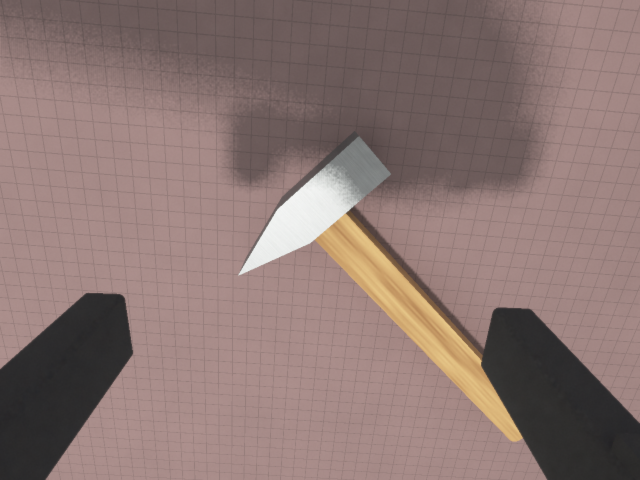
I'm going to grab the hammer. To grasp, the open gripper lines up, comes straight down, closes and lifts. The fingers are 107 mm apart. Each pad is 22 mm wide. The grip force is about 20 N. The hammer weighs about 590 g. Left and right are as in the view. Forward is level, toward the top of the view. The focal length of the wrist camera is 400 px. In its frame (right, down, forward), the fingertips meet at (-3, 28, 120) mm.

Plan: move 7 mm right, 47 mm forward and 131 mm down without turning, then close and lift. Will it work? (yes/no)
no
